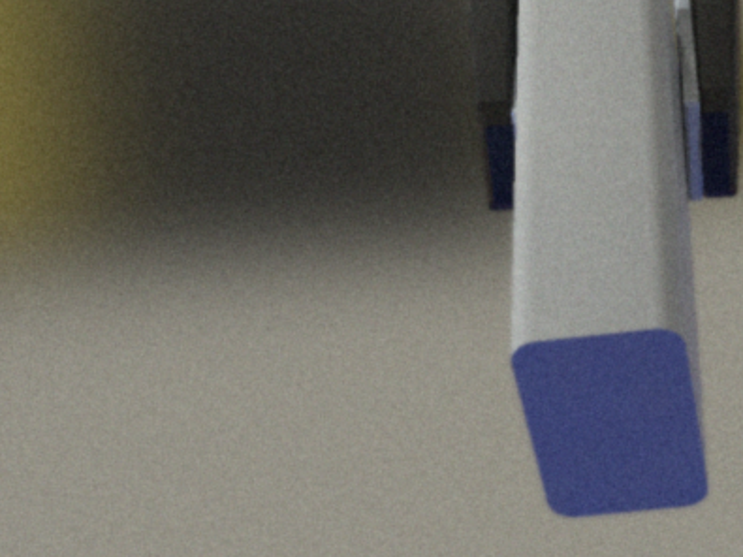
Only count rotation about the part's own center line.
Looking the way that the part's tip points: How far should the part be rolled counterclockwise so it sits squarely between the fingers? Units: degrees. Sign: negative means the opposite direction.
4
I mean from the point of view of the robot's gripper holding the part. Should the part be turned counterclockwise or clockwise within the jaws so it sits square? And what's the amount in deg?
counterclockwise, 4°
